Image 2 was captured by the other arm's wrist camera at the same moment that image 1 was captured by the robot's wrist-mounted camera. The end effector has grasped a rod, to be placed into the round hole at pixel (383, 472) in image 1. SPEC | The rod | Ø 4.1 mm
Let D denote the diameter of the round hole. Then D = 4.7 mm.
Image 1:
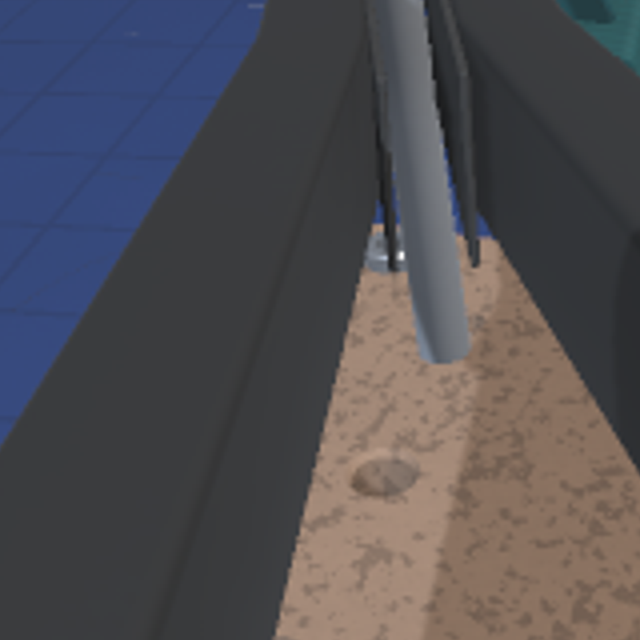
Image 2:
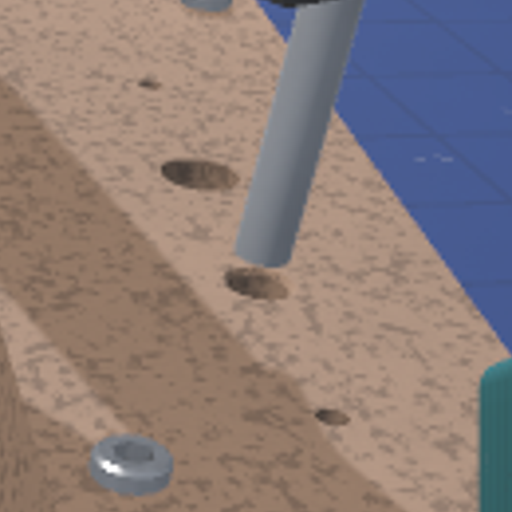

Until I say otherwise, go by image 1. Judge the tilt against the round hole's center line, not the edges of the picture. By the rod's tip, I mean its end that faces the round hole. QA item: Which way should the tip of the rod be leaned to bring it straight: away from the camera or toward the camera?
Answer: The tip should be leaned 2° away from the camera.
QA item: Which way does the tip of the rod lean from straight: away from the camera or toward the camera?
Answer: The tip leans 2° toward the camera.
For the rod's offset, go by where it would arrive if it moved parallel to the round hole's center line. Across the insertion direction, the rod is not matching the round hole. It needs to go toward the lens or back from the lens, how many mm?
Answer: Toward the lens, 5 mm.
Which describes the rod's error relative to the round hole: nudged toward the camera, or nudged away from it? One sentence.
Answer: It's nudged away from the camera.
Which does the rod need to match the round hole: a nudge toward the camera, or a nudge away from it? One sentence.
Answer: It needs a nudge toward the camera.
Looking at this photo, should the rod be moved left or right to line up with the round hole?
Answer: It should be moved left.
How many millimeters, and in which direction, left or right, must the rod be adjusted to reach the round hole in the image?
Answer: 6 mm, left
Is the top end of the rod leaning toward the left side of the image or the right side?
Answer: Left side
